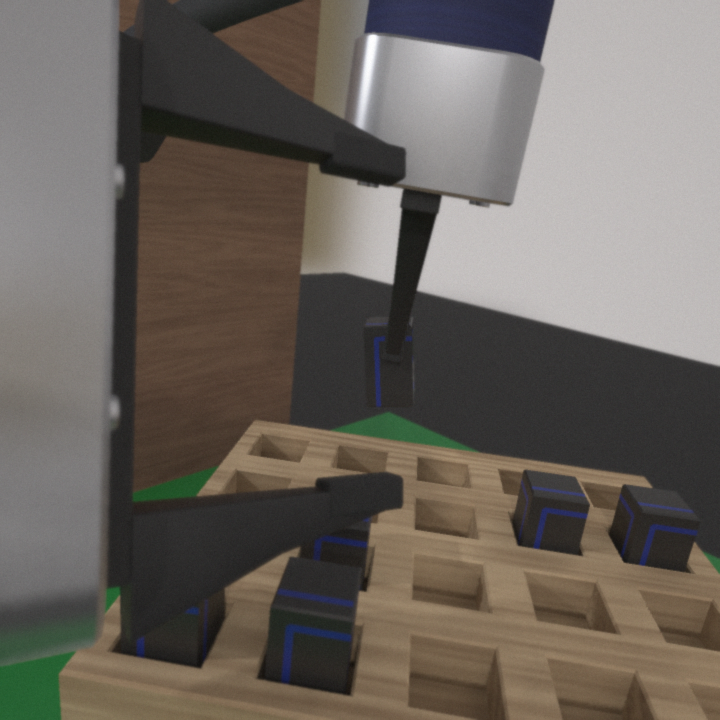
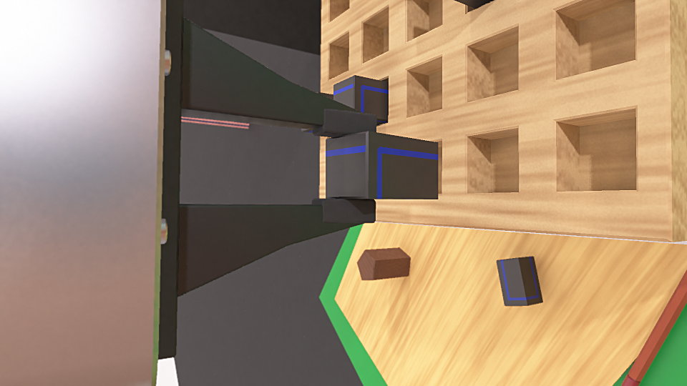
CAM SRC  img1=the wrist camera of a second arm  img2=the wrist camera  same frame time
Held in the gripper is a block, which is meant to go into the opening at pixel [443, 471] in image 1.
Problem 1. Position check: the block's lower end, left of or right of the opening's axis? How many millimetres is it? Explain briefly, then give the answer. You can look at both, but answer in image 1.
Leading end at (391, 399), opening at (443, 471)
Gap along the axis ≈ 27.4 mm
Pushed straight in, it lands at (383, 457)
Its miss has a component of 61.1 px left
Scale that way ≈ 2.32 px/mm
Offset = 61.1 / 2.32 = 26.3 mm
Answer: Left, 26.3 mm
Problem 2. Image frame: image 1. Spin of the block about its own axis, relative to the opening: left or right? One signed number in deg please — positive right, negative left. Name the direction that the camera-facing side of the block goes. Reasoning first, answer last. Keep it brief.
Across its leading end, its midline runs from (370, 399) to (412, 399)
Matched to the opening, that would run from (370, 399) to (412, 399)
So it's rolled about 0°
Answer: 0
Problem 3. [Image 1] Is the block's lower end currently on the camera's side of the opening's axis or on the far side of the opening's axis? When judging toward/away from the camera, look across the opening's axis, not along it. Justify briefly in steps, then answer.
Image 1: leading end at (391, 399), opening at (443, 471)
Image 2: leading end at (416, 172), opening at (422, 168)
Let g be the gap along the axis, d the offset away from image 1's camera, and s the offset to the right in image 1
s ≈ -26.3 mm
In image 1 it looks 25.3 mm out along the axis: 0.89 g + 0.45 d + 0.03 s = 25.3
In image 2 it looks 1.4 mm across the axis (down is positive): 1.0 d + 0.07 s = 1.4
Solving: g = 27.7 mm, d = 3.2 mm
Answer: Far side
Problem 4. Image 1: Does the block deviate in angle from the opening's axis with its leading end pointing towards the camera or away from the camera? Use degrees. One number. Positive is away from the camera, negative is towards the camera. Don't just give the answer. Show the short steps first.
If it were straight, the block would be seen about 70° from end-on
It's seen about 70° from end-on
Its tail end leans 70 - 70 = 0°
Answer: 0
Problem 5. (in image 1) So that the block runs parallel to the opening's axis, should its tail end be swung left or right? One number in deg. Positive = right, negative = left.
9
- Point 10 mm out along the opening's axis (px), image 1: (446, 449)
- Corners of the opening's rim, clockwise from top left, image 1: (417, 455), (467, 463), (471, 488), (416, 479)
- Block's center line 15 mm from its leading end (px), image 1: (390, 365)
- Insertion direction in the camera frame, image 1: [-0.11, 0.95, 0.29]
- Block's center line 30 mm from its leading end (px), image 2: (354, 167)
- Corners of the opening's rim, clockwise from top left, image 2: (405, 146), (441, 140), (440, 193), (405, 194)
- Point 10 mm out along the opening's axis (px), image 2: (404, 167)
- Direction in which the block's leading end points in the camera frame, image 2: [0.75, 0.02, 0.66]
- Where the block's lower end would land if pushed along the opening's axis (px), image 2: (469, 175)
